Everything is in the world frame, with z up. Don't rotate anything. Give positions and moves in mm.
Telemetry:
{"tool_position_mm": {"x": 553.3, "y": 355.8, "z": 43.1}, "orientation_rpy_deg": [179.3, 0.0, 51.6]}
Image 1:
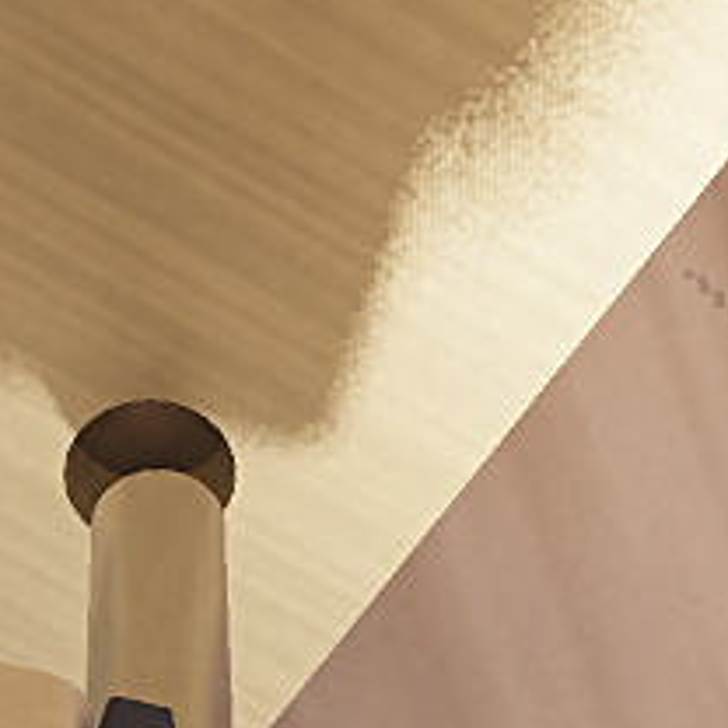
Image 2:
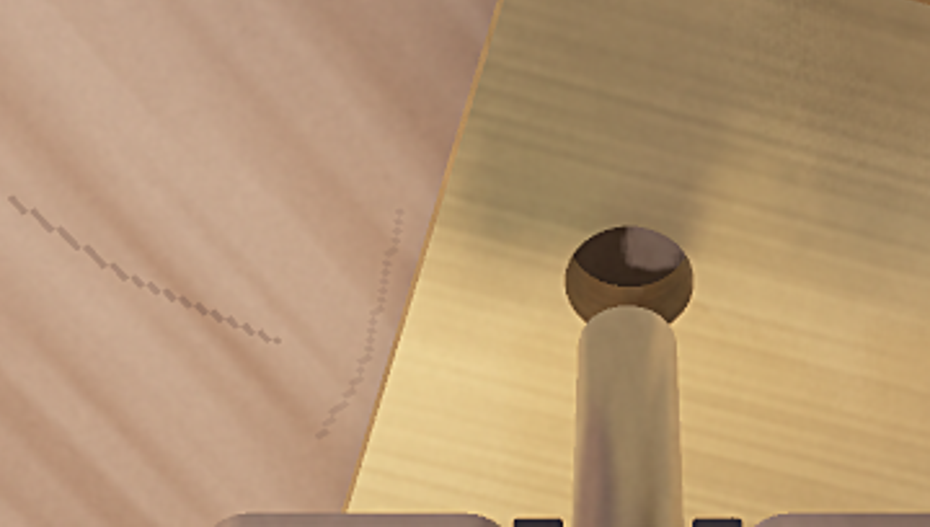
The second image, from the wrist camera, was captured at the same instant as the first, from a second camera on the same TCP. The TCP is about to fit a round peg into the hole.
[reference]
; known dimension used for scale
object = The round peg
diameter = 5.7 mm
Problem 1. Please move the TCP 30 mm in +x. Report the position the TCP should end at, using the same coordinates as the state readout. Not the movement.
{"x": 583.3, "y": 355.8, "z": 43.1}
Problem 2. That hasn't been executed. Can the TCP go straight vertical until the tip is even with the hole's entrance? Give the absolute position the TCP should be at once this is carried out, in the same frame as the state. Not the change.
{"x": 553.3, "y": 355.8, "z": 38.5}
